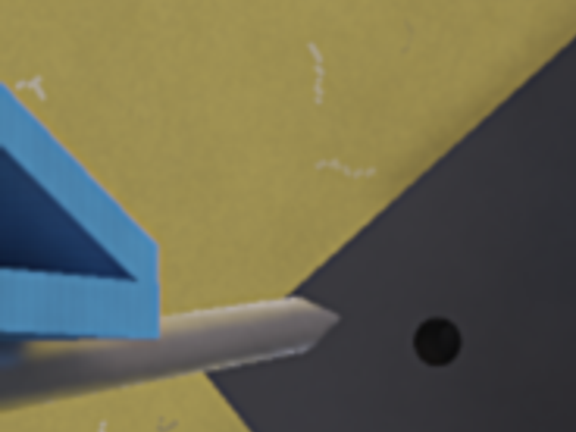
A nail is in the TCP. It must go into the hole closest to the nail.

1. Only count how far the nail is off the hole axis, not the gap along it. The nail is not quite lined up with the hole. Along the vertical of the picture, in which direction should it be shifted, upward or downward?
Downward
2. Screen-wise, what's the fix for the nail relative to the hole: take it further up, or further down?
Take it further down on the screen.
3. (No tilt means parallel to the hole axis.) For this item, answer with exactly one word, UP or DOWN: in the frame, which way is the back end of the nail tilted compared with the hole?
DOWN
